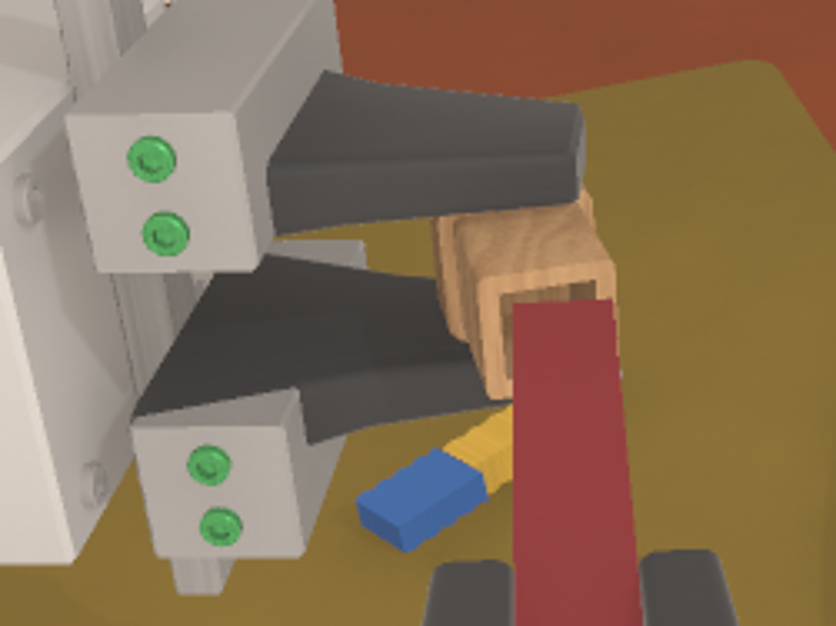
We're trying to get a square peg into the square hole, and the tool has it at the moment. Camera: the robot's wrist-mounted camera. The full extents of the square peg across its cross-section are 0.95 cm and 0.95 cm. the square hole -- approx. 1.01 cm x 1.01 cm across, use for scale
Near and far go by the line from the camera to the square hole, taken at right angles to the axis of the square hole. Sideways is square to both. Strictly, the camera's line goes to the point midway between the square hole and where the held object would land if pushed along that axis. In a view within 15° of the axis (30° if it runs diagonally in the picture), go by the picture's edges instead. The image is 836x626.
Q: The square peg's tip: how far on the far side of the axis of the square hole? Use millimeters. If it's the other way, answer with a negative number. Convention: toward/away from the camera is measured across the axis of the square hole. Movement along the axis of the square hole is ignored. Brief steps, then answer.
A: Leading end at [564, 337], square hole at [550, 330]
Gap along the axis ≈ 11.7 mm
Pushed straight in, it lands at [539, 284]
Its miss has a component of 46.4 px closer to the camera
Scale that way ≈ 8.49 px/mm
Offset = 46.4 / 8.49 = 5.5 mm
So: -5.5
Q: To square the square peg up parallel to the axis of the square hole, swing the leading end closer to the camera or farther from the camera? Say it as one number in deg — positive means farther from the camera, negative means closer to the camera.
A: +4
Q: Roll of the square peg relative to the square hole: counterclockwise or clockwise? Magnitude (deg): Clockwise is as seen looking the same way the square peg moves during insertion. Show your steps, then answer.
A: Across its leading end, its midline runs from [520, 339] to [608, 335]
Matched to the square hole, that would run from [520, 339] to [608, 335]
So it's rolled about 0°
So: 0°
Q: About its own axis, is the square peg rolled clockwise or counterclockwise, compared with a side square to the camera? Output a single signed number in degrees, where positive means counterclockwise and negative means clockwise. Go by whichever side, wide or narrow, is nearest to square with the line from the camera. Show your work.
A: Across its leading end, its midline runs from [520, 339] to [608, 335]
Square to the camera, that would run from [520, 339] to [608, 335]
So it's rolled about 0°
So: 0
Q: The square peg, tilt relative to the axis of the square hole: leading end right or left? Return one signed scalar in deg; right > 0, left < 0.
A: +14
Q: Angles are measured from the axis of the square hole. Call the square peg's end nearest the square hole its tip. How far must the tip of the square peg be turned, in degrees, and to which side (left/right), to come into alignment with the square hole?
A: 14 degrees, left
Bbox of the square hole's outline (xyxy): [498, 279, 600, 380]
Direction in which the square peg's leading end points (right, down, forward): [-0.05, -0.58, 0.81]
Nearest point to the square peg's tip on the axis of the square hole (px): [576, 385]
